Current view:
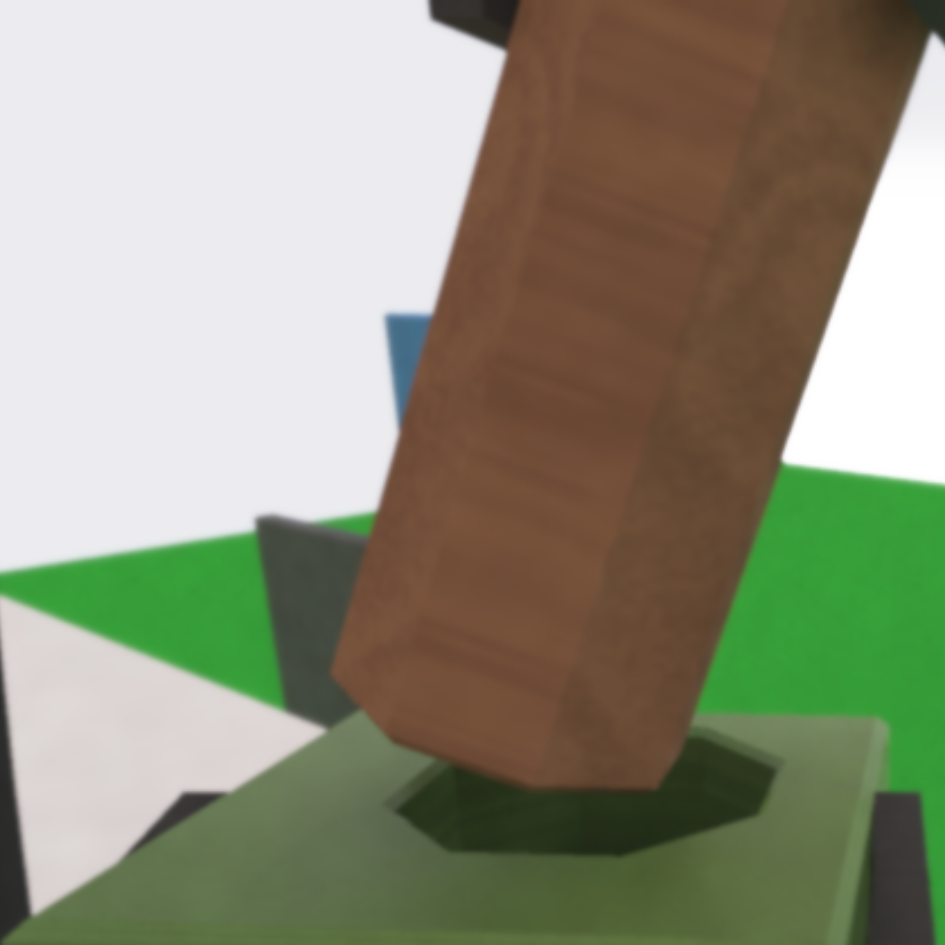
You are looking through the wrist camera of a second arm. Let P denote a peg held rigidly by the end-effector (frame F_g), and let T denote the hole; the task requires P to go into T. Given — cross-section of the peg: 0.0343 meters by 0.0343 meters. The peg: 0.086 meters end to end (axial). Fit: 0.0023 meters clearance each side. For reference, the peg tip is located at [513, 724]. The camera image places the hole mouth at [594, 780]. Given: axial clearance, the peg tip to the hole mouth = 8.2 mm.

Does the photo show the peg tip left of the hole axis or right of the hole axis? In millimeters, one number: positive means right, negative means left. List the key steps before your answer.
Leading end at [513, 724], hole at [594, 780]
Gap along the axis ≈ 8.2 mm
Pushed straight in, it lands at [519, 796]
Its miss has a component of 76.6 px left
Scale that way ≈ 9.43 px/mm
Offset = 76.6 / 9.43 = 8.1 mm
=> -8.1

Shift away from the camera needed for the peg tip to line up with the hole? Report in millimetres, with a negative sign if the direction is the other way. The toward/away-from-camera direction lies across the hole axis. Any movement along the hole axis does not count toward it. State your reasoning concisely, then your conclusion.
Leading end at [513, 724], hole at [594, 780]
Gap along the axis ≈ 8.2 mm
Pushed straight in, it lands at [519, 796]
Its miss has a component of 9.4 px towards the camera
Scale that way ≈ 3.11 px/mm
Offset = 9.4 / 3.11 = 3.0 mm
=> 3.0

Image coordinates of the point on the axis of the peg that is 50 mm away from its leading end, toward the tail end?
[659, 265]

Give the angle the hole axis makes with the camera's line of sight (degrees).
70°

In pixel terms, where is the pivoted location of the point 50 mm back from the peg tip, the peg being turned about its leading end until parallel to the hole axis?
[475, 228]

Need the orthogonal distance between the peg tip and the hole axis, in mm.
8.7 mm
